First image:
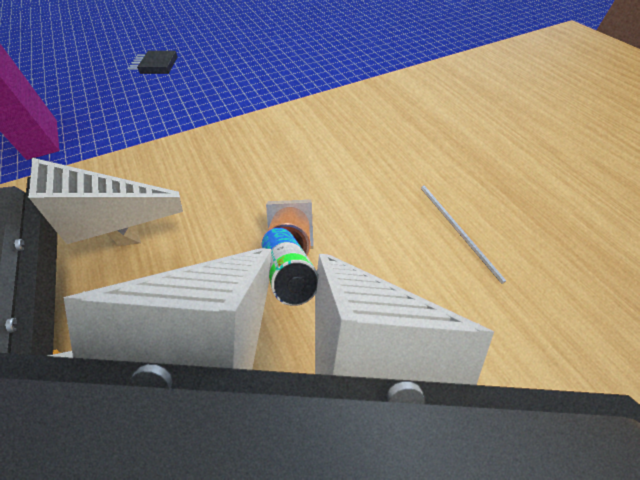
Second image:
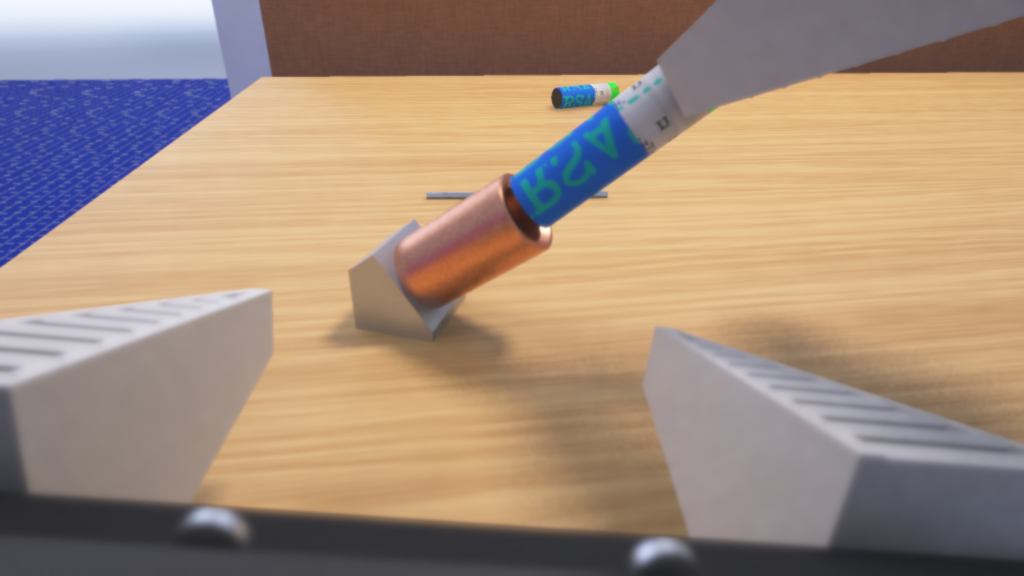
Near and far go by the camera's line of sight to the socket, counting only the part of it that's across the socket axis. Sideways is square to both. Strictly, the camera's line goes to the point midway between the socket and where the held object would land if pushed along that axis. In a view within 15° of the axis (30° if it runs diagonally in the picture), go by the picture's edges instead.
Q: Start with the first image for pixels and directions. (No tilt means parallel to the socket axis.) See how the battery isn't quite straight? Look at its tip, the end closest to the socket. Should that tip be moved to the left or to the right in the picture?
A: Right
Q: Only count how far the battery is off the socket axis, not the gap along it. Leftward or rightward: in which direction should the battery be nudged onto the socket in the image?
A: Rightward
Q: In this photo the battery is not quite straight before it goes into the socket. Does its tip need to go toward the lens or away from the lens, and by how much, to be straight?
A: Toward the lens, 6°
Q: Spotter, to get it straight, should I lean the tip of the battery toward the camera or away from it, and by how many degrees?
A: Toward the camera, 6°
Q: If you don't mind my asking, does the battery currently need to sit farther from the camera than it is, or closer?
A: farther
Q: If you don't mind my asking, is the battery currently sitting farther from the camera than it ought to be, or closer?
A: closer
